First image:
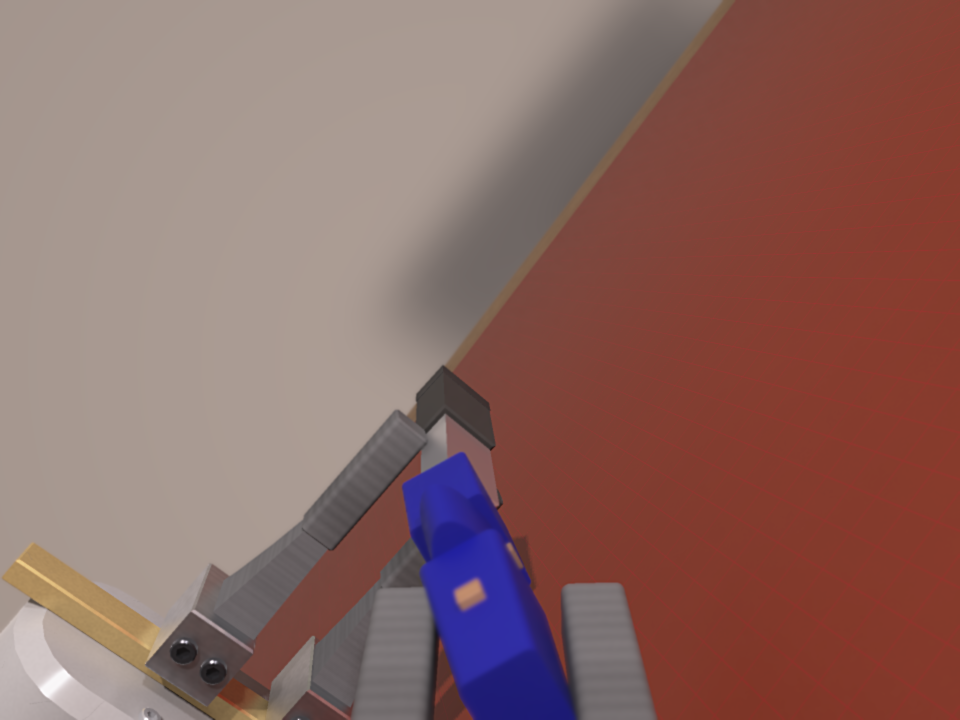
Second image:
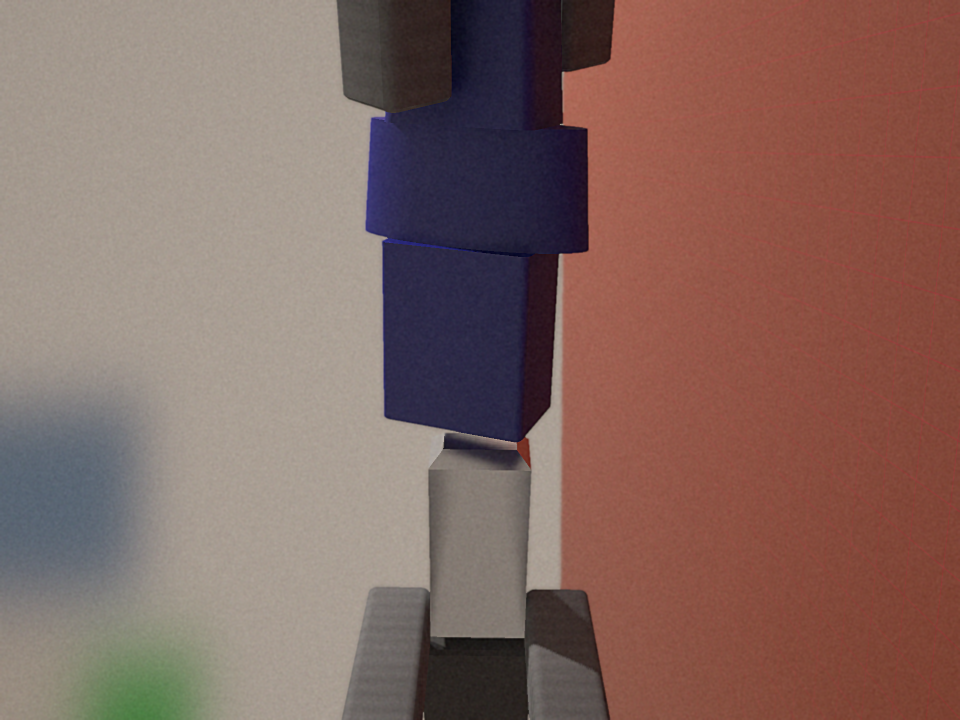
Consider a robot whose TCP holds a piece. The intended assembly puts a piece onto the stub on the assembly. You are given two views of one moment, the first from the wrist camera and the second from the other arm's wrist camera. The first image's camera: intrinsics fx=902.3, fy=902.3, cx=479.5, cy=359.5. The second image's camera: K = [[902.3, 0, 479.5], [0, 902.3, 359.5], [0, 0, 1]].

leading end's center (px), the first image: (455,508)
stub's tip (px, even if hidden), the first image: (460,503)
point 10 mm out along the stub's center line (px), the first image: (461,526)
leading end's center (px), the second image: (468,412)
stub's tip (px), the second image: (480,441)
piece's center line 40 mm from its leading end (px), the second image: (475,109)
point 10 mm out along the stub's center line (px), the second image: (481,377)
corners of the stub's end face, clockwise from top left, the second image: (444,432), (516,433), (517,450), (443,449)
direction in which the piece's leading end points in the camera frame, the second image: [-0.03, 0.94, 0.33]
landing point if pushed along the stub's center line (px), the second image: (468,440)
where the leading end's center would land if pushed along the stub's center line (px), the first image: (454,498)
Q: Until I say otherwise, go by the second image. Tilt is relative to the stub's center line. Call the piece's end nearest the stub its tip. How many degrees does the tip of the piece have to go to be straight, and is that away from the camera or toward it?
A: 7.1°, away from the camera
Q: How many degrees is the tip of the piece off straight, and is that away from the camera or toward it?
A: 7.1°, toward the camera
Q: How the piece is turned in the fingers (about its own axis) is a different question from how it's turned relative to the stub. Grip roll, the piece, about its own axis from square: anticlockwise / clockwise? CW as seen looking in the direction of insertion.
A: anticlockwise
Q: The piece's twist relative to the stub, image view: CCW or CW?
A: CW
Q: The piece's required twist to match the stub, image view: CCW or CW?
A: CCW
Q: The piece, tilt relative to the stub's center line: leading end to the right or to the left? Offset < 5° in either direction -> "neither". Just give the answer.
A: neither
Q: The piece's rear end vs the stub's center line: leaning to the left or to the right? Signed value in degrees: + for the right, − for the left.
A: 0.8
